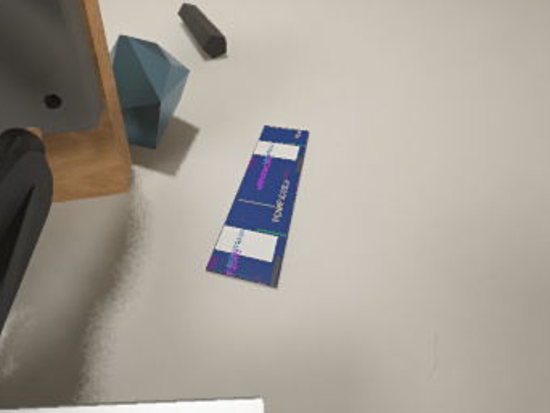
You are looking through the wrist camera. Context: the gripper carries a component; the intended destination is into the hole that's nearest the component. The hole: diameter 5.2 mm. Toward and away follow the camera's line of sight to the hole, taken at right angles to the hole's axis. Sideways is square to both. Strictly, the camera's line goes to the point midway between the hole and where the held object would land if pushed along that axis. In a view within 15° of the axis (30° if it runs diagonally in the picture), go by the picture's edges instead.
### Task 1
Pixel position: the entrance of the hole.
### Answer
[52, 102]
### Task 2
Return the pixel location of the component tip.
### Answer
[34, 133]
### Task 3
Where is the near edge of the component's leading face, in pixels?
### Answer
[37, 127]
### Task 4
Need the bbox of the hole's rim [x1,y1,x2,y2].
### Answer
[43, 94, 61, 109]
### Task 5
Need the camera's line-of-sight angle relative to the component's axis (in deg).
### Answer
40 degrees
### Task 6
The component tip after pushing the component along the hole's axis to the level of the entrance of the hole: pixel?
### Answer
[43, 116]
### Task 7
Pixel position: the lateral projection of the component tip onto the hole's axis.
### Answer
[43, 117]
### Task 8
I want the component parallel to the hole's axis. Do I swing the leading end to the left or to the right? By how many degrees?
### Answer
Can't tell exactly from this view: somewhere between 28 degrees left and 1 degree right. I'd look again from closer, or from another side.
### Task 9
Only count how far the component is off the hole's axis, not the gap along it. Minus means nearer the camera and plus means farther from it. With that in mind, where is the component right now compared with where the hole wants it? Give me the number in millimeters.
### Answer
+6.1 mm
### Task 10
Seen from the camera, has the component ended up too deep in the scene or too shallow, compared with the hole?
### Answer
Too deep
